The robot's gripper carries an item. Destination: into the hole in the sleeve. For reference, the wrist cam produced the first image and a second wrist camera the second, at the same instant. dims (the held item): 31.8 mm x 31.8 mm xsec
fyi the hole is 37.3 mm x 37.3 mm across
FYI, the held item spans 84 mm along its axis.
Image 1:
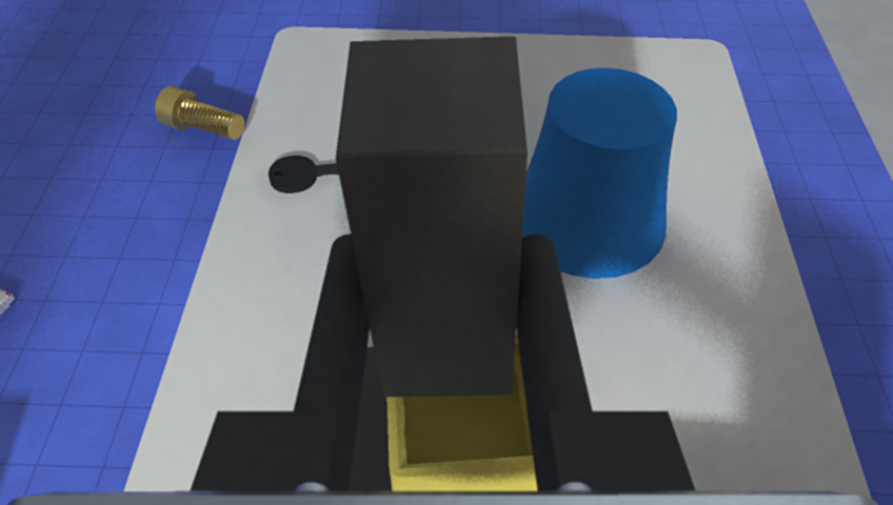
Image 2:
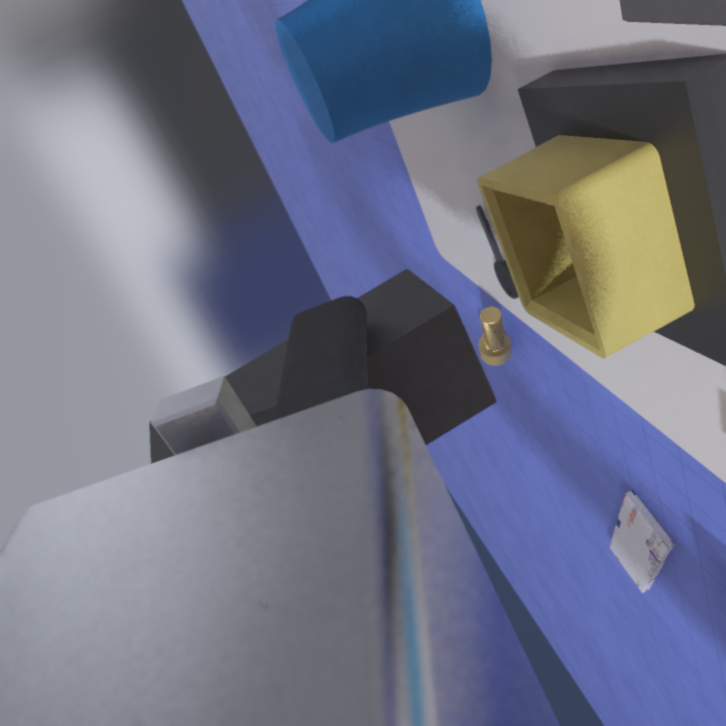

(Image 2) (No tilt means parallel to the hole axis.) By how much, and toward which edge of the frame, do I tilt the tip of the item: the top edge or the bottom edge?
2.6° toward the bottom edge

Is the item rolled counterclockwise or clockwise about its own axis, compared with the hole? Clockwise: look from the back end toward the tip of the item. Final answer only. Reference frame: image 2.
clockwise

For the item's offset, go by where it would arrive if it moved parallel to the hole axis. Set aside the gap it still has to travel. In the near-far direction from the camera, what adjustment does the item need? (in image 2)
Move it nearer the camera.

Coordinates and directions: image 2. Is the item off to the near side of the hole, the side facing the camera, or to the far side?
far

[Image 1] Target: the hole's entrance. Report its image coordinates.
(466, 396)

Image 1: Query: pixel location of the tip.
(447, 342)

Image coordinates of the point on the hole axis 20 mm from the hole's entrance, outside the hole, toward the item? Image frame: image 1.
(468, 359)

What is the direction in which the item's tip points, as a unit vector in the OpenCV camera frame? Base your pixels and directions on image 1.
[0.04, 0.63, 0.77]

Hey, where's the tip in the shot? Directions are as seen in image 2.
(451, 332)

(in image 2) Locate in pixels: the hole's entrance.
(537, 263)

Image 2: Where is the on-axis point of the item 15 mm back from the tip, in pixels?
(404, 360)

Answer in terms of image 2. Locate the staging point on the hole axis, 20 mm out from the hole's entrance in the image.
(473, 298)

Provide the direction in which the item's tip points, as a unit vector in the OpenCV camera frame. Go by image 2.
[0.86, -0.51, 0.06]

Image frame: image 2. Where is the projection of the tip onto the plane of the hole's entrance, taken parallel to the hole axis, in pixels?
(544, 282)

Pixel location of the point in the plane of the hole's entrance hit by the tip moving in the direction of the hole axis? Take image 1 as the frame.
(447, 398)

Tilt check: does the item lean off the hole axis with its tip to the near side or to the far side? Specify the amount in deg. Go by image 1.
1.5 degrees to the far side
